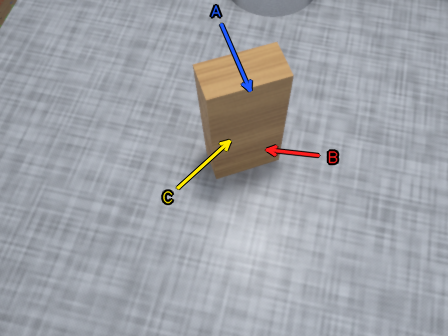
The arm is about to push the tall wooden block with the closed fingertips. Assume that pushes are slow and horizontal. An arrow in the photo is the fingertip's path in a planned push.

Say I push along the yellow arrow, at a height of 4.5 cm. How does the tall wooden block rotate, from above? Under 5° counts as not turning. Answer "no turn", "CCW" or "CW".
no turn
